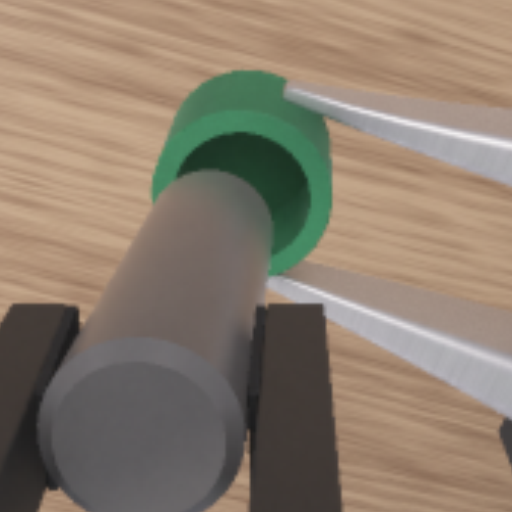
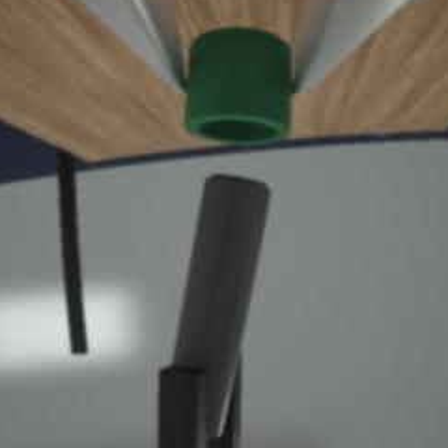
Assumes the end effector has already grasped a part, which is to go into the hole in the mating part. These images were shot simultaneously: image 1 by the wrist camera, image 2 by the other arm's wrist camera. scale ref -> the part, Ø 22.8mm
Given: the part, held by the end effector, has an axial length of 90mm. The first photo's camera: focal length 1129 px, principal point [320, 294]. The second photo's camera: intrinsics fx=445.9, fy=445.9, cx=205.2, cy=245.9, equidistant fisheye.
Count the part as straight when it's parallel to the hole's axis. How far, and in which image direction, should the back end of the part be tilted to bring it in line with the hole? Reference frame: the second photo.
8° to the right
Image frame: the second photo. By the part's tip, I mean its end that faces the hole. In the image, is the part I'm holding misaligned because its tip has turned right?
Yes
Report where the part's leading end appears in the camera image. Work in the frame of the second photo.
[239, 179]
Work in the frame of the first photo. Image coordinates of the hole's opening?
[241, 198]
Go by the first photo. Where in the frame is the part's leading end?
[211, 229]
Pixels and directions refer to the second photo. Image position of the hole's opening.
[237, 131]
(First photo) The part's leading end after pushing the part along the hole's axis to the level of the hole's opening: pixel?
[218, 198]
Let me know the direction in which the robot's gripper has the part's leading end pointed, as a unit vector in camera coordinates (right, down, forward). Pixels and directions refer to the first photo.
[0.00, -0.31, 0.95]
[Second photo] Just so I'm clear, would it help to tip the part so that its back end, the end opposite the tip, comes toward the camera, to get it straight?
Yes
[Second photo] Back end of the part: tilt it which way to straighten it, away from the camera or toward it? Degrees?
Toward the camera, 3°
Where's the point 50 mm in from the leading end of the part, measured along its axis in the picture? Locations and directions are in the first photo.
[181, 318]
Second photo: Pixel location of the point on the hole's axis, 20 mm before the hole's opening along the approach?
[234, 190]
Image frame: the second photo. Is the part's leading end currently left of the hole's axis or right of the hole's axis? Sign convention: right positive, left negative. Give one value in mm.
1
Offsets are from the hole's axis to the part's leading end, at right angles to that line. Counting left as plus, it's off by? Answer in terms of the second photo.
-1 mm
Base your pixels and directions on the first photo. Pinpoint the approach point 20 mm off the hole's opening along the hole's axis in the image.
[235, 239]
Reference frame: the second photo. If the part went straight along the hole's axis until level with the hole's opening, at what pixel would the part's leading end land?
[241, 135]
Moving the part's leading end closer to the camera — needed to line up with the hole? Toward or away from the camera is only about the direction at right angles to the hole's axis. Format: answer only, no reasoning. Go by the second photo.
Yes
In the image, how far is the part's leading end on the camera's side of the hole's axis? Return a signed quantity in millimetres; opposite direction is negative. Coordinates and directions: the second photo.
-4
